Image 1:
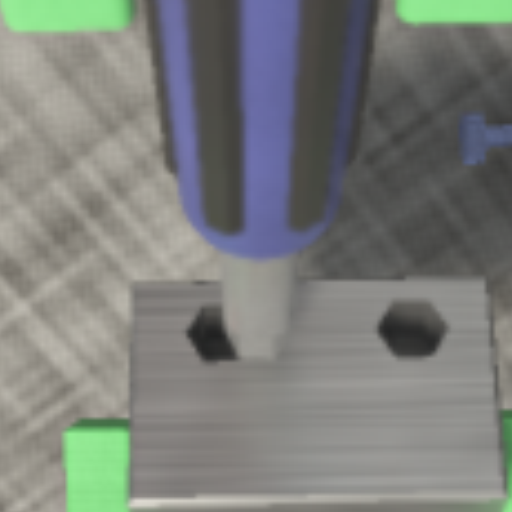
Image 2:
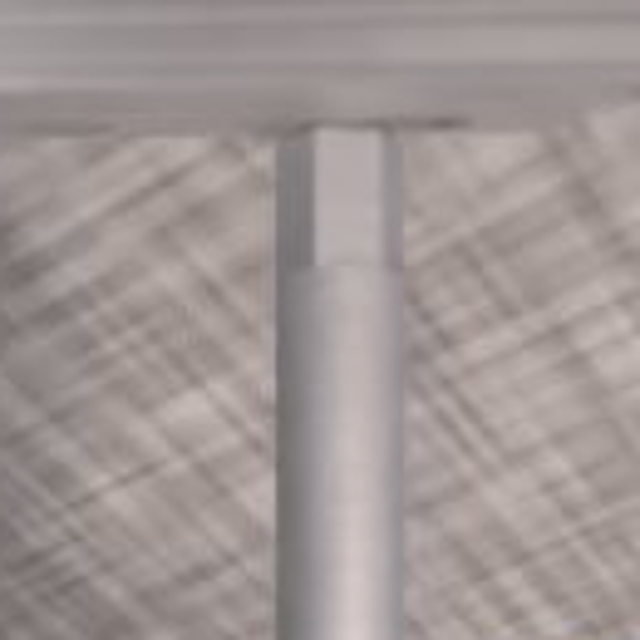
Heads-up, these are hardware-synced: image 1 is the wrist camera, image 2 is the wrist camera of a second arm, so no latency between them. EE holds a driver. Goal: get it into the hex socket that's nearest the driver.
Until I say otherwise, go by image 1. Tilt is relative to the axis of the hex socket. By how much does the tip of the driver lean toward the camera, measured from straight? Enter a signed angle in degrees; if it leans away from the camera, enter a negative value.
-8°
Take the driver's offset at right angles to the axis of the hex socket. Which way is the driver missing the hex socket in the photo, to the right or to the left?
It's missing it to the right.
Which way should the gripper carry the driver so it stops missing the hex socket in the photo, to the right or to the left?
It should carry it to the left.
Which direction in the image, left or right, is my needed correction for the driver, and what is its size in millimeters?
Left, 5 mm
